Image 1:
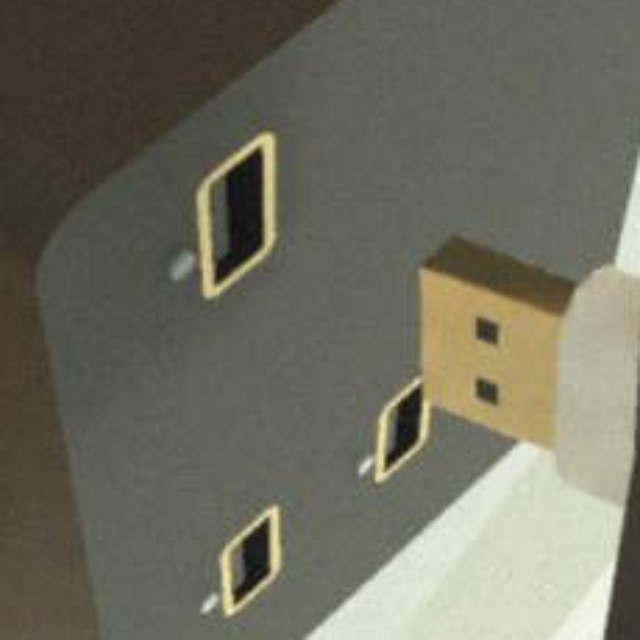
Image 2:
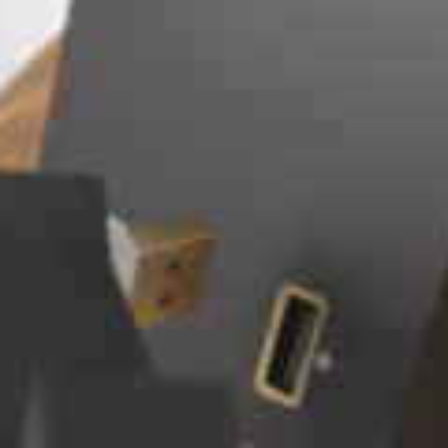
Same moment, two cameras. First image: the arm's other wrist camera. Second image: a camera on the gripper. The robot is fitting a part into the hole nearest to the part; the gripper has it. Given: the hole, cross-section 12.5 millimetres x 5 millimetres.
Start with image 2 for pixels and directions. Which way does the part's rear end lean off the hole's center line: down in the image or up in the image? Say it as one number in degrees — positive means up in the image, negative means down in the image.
-8
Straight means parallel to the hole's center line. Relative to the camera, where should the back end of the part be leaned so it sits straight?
Toward the camera
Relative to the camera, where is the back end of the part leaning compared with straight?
Away from the camera
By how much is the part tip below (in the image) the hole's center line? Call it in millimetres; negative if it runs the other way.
-11
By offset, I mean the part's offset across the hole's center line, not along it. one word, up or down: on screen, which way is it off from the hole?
up
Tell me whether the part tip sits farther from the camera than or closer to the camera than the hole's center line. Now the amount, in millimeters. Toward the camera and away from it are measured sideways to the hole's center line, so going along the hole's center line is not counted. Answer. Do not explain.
farther, 4 mm
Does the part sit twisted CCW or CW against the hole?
It sits twisted 15° CW.
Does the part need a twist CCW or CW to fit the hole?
It needs a 15° twist CCW.
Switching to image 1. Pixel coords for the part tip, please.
(436, 318)
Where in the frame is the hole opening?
(237, 217)
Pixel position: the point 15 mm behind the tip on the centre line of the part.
(619, 390)
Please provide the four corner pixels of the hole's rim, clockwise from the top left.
(207, 185), (262, 141), (265, 247), (213, 289)
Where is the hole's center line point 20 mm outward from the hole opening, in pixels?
(454, 404)
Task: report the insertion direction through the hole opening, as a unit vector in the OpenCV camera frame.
[-0.75, -0.65, 0.16]
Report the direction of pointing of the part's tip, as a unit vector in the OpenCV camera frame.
[-0.87, -0.38, 0.31]
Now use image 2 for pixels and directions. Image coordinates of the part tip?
(198, 262)
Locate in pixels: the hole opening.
(290, 345)
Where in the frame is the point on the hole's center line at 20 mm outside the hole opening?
(183, 360)
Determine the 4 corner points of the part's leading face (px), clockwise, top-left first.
(198, 210), (219, 232), (199, 311), (178, 290)
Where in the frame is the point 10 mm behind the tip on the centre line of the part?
(127, 281)
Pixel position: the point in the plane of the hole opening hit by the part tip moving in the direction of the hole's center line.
(257, 257)
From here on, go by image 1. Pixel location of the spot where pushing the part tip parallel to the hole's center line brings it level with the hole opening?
(321, 220)
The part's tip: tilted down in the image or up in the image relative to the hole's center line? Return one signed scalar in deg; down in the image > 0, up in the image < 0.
17
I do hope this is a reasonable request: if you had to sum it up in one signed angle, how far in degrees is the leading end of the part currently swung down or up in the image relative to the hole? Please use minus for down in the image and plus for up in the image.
-17°
